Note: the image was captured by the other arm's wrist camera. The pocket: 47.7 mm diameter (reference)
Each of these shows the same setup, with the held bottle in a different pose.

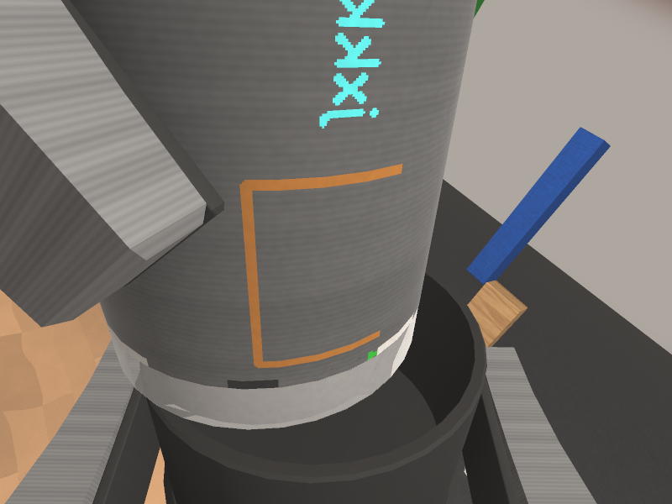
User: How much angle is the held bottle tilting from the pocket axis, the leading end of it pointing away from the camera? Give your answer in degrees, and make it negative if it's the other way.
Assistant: 0.0
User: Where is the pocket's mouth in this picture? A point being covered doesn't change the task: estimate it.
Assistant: (317, 318)

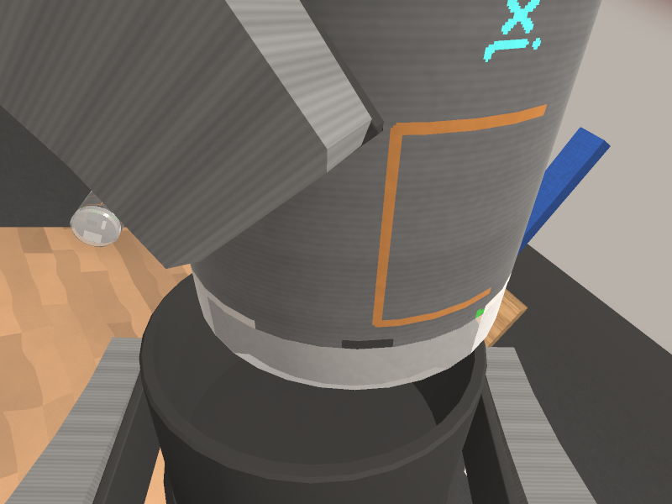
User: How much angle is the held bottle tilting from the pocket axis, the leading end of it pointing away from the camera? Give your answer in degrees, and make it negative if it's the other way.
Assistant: +4.1
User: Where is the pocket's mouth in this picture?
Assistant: (317, 318)

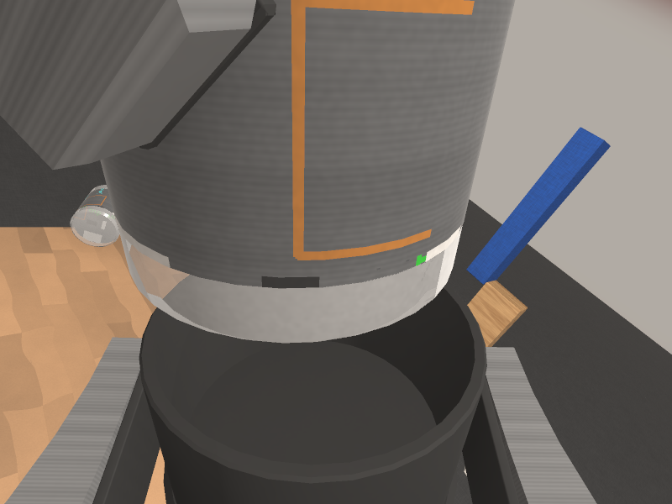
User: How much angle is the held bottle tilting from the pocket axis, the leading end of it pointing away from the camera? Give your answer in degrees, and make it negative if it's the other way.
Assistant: 0.0
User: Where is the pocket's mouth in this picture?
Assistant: (317, 318)

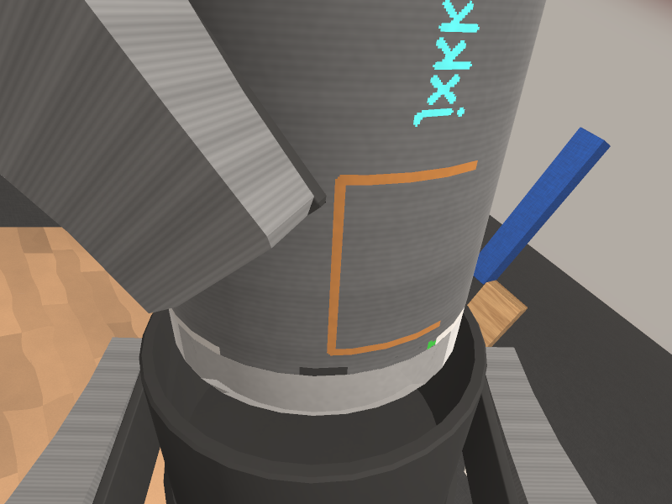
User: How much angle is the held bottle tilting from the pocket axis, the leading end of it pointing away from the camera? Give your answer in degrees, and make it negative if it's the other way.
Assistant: 0.0
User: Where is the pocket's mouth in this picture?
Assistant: (317, 318)

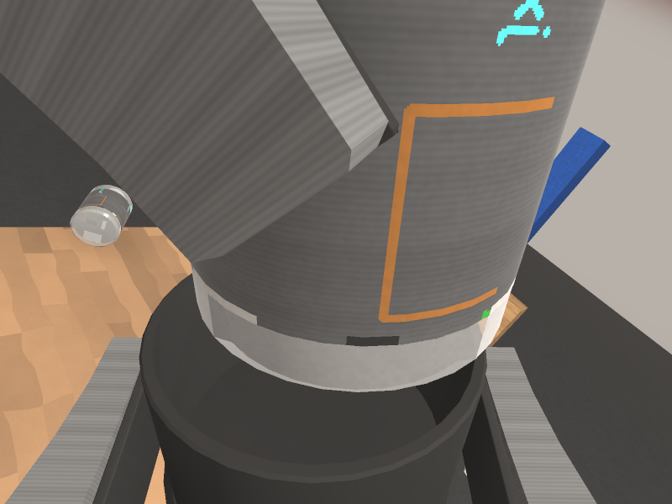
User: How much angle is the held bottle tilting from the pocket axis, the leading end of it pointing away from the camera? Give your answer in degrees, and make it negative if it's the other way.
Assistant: -0.1
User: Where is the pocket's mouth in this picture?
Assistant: (317, 318)

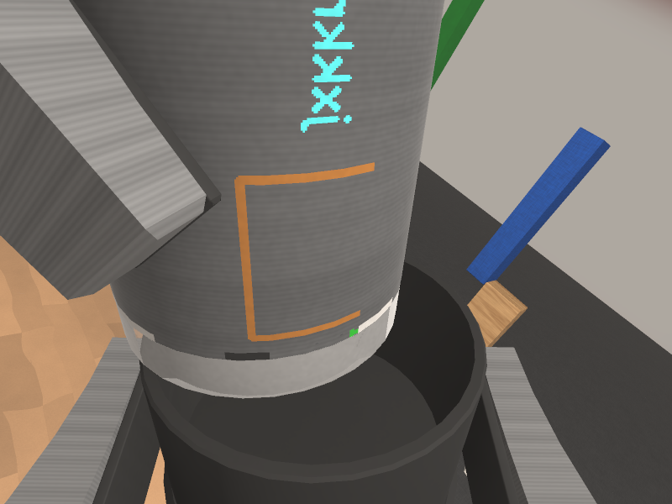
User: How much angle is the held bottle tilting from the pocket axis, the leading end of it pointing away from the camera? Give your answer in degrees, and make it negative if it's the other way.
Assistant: 0.0
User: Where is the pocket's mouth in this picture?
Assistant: (317, 318)

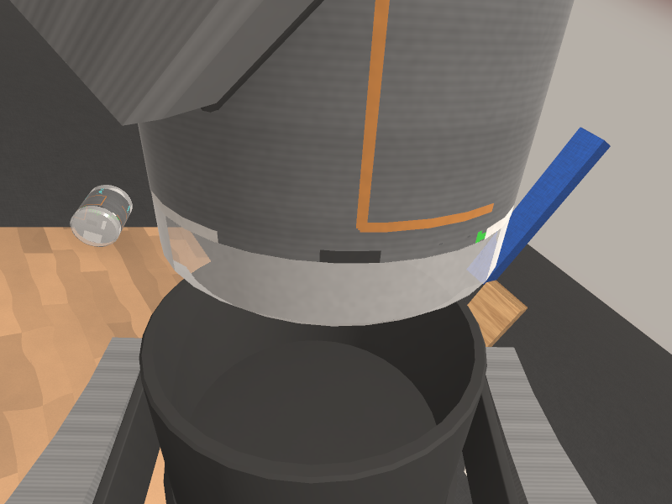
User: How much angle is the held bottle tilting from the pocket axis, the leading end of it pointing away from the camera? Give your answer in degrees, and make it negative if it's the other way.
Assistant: -0.8
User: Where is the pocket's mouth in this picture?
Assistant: (317, 318)

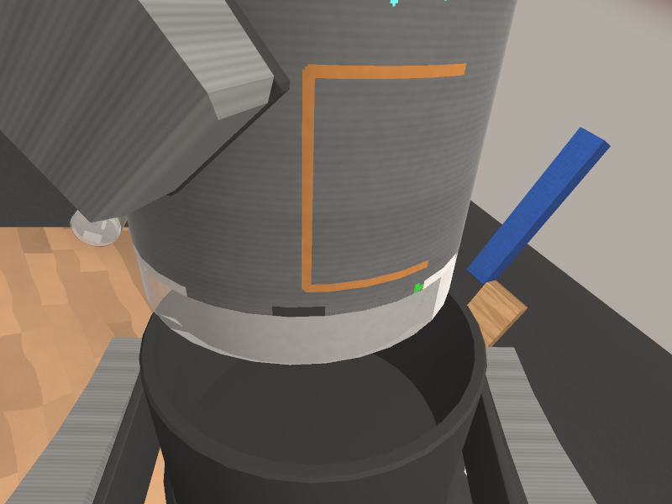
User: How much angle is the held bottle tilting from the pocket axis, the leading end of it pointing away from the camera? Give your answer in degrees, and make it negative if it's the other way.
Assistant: 0.0
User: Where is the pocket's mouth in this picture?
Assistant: (317, 318)
